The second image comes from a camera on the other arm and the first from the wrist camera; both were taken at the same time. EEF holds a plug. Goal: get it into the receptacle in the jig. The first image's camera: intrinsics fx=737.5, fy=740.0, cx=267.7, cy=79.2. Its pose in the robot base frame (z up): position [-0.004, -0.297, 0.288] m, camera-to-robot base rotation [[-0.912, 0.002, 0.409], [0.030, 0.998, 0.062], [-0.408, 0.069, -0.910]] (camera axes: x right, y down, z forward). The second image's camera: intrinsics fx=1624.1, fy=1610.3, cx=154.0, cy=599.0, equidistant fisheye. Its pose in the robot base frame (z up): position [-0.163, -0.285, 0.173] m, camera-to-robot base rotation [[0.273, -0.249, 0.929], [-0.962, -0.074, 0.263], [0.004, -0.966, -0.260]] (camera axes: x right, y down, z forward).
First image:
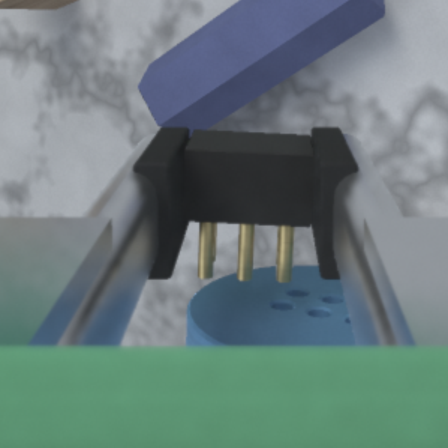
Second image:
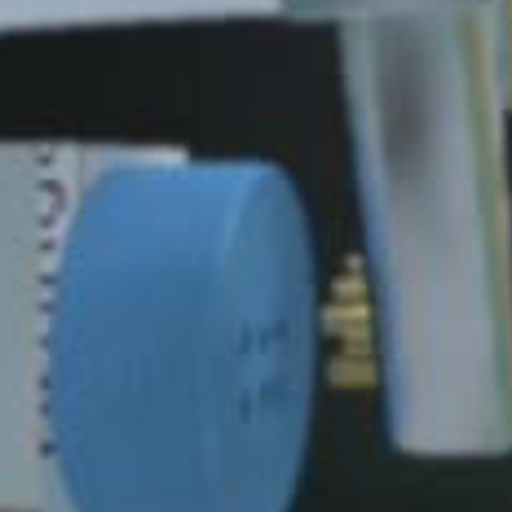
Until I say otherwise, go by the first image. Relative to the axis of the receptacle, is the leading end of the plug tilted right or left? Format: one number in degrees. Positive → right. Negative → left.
-2
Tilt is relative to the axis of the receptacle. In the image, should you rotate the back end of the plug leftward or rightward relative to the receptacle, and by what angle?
Leftward, 2°
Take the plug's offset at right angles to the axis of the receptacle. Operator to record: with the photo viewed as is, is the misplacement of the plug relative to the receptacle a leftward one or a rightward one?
Leftward
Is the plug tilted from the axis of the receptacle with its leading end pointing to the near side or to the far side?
far side
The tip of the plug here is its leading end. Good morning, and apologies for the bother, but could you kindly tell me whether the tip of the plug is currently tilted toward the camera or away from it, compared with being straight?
Away
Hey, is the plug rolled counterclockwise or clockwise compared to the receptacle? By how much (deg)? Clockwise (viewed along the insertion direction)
counterclockwise, 24°
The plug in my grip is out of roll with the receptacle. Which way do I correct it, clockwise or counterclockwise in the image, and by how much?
Clockwise, by 24°.
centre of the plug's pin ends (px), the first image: [245, 269]
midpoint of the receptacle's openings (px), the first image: [325, 305]
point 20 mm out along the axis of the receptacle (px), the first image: [328, 210]
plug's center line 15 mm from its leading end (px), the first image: [248, 200]
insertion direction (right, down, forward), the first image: [-0.02, 1.00, 0.09]
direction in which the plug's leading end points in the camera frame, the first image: [-0.05, 0.99, 0.16]
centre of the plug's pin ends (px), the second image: [342, 318]
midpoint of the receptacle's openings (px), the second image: [265, 371]
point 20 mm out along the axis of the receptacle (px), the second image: [412, 379]
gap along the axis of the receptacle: 6.9 mm
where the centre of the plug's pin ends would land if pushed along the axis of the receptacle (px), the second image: [294, 316]
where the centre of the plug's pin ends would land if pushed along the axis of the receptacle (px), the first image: [244, 301]
